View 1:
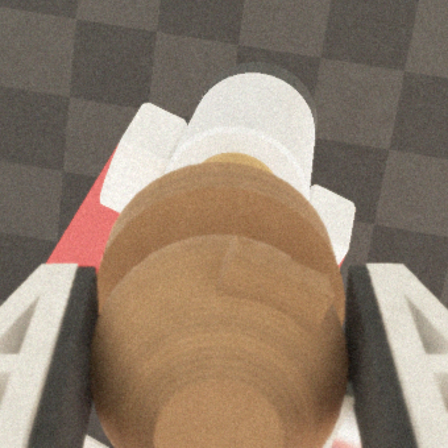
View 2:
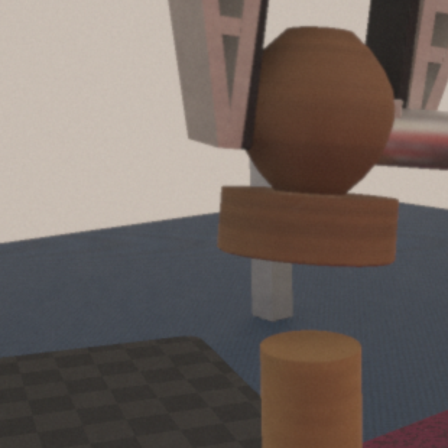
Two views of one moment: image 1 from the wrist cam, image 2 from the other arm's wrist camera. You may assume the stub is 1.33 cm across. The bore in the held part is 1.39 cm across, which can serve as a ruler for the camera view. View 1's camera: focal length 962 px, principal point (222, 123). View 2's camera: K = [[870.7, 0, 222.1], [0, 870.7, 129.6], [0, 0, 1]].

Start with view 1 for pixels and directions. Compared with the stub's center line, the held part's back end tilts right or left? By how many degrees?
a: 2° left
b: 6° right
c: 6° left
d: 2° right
b

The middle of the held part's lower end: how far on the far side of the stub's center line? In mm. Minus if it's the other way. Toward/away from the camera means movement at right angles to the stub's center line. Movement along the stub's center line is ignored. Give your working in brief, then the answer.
View 1: leading end at (219, 271), stub at (215, 259)
View 2: leading end at (305, 254), stub at (310, 345)
Let g be the gap along the axis, d the offset away from view 1's camera, and s the offset to the right in view 1
s ≈ 0.8 mm
In view 1 it looks 1.1 mm out along the axis: 0.45 g + 0.9 d - 0.01 s = 1.1
In view 2 it looks 12.1 mm out along the axis: 0.95 g - 0.3 d + 0.09 s = 12.1
Solving: g = 11.3 mm, d = -4.4 mm
Final answer: -4.4

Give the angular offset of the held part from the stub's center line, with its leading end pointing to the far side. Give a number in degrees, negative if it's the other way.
4

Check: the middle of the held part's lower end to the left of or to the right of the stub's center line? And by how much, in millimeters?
right, 0.8 mm
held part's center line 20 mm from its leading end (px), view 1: (218, 367)
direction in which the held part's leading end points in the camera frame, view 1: [0.00, -0.26, 0.97]
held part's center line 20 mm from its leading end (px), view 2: (314, 108)
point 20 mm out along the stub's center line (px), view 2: (308, 195)
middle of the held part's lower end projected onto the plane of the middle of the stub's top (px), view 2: (306, 335)
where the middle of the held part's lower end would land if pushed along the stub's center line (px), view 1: (231, 228)
